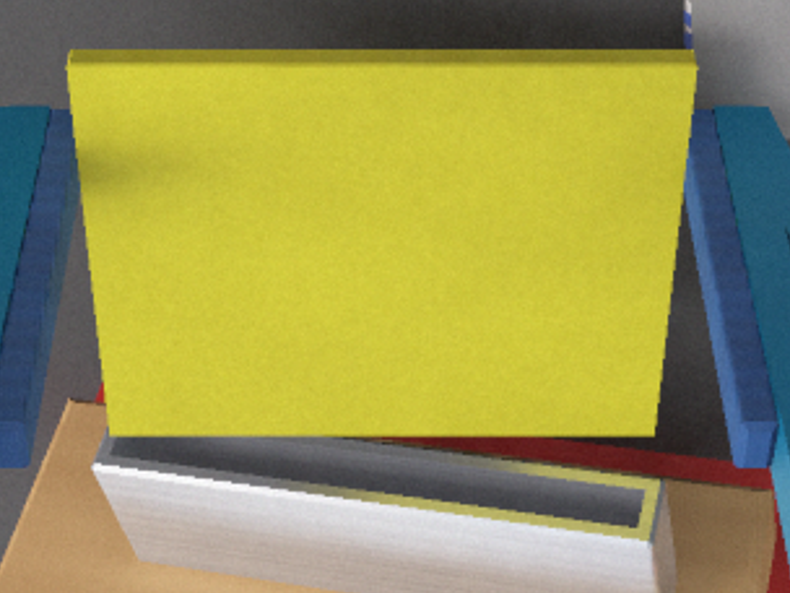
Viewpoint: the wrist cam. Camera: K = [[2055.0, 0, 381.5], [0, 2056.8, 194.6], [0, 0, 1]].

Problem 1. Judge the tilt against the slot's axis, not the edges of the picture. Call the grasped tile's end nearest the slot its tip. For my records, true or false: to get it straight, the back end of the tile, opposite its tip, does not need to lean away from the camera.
True
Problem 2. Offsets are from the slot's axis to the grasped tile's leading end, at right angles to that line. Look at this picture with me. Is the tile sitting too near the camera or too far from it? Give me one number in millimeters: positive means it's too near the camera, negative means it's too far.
-0.9 mm
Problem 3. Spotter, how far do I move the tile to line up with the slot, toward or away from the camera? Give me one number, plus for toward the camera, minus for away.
+0.9 mm
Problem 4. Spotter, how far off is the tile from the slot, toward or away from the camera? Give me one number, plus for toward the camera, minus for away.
-0.9 mm
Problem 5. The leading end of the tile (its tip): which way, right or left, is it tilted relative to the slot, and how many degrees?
Left, 12°
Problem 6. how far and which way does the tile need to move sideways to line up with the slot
2.1 mm left
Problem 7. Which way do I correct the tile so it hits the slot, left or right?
left
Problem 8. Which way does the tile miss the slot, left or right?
right
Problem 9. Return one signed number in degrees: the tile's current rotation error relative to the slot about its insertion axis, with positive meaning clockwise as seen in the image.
-16
